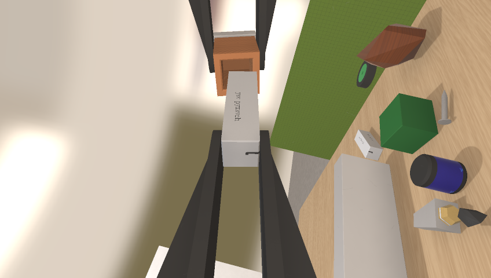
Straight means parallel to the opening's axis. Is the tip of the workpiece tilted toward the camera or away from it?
toward

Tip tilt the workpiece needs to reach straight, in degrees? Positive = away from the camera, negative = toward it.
+5°

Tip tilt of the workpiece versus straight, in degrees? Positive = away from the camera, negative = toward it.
-5°

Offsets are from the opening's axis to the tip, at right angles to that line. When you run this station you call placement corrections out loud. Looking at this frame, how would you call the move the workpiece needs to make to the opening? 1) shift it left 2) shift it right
1

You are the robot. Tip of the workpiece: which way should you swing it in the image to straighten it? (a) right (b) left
b

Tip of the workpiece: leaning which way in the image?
Right

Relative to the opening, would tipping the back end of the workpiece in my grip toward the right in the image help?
Yes
